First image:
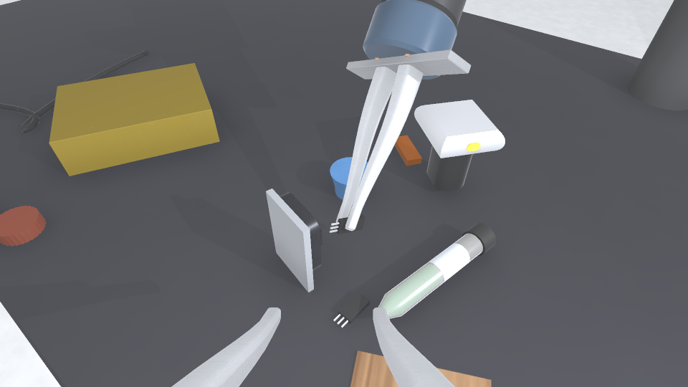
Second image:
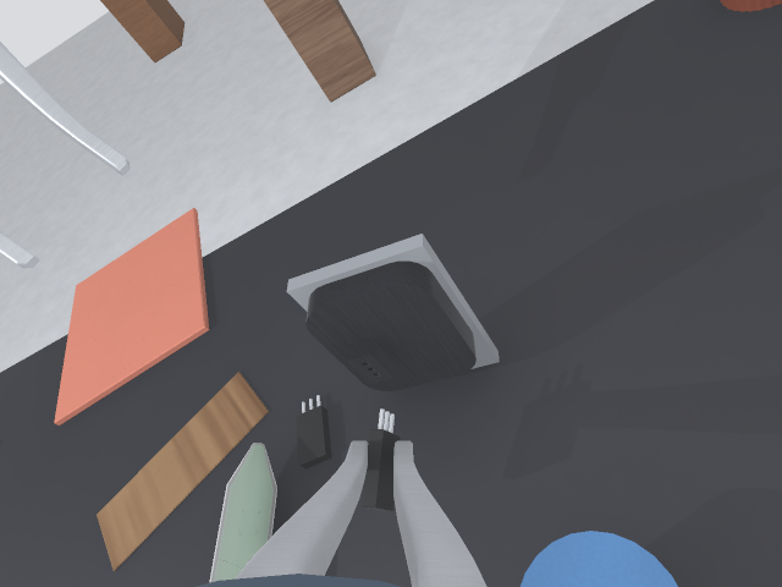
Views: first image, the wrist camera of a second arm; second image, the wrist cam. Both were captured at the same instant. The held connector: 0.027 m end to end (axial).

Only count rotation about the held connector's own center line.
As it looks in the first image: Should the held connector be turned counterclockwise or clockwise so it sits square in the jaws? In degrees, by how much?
24° counterclockwise
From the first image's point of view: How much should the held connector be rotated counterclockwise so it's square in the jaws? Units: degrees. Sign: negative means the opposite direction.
+24
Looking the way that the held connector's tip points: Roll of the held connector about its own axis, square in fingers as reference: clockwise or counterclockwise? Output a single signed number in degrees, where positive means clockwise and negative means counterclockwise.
-24
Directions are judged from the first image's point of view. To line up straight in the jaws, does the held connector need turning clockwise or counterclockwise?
Counterclockwise
